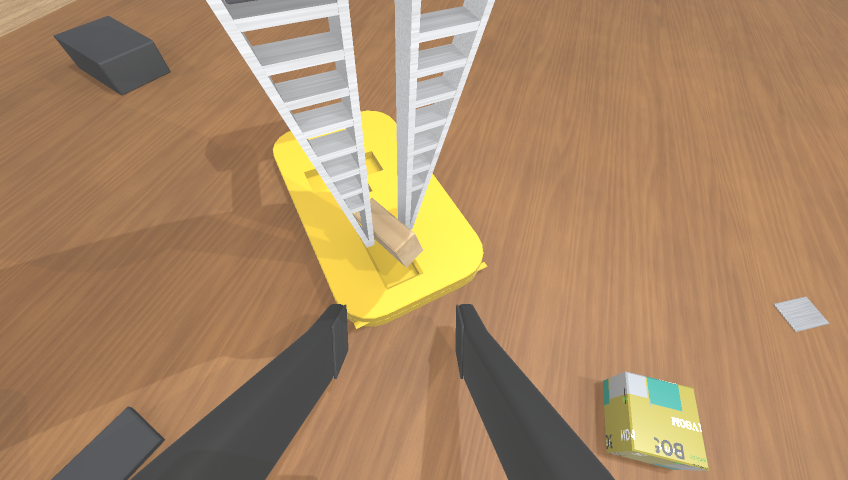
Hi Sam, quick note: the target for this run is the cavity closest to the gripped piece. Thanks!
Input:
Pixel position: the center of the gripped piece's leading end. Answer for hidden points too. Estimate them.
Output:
(395, 241)
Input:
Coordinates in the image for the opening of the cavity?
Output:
(389, 252)
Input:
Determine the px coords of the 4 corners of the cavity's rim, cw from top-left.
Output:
(360, 233), (390, 221), (419, 272), (388, 286)
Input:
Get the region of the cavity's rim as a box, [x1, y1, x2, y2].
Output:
[360, 221, 419, 286]
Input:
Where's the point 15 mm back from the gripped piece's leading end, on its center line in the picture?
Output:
(386, 228)
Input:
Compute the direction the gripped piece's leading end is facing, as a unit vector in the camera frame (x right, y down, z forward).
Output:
[0.18, 0.41, 0.90]
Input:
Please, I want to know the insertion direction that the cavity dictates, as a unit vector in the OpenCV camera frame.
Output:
[-0.06, 0.55, 0.84]
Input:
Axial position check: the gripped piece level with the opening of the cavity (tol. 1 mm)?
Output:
No
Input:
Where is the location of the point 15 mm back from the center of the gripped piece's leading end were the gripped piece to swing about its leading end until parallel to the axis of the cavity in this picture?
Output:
(394, 224)
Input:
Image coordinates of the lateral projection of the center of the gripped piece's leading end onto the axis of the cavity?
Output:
(388, 244)
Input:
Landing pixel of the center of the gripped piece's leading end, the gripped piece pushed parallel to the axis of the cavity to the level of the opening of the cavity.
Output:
(395, 249)
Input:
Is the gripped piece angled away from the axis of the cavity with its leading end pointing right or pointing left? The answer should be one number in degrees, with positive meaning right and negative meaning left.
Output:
+15
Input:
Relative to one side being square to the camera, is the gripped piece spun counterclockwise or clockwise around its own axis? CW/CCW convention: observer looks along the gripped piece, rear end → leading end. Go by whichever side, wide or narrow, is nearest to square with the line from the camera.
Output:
Counterclockwise
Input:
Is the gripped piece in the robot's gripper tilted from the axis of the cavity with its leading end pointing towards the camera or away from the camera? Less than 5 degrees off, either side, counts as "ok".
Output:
Away
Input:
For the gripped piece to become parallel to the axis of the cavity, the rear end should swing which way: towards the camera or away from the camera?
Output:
Away
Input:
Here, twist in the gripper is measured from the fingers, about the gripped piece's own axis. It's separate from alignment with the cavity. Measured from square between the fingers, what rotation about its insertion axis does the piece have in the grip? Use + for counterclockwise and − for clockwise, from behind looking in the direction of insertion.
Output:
17°
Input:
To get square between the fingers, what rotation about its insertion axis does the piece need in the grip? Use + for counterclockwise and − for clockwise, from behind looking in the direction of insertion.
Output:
-17°
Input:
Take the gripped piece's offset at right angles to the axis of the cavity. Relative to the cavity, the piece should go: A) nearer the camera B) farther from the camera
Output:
A
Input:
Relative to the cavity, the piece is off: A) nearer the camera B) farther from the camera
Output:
B
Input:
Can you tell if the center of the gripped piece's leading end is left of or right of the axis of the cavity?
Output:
Right
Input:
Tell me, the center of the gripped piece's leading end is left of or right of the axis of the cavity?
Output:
Right
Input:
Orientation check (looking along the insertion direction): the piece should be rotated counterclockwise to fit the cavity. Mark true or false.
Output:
False
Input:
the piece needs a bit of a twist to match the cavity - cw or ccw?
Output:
cw
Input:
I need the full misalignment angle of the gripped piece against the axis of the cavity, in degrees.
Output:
17
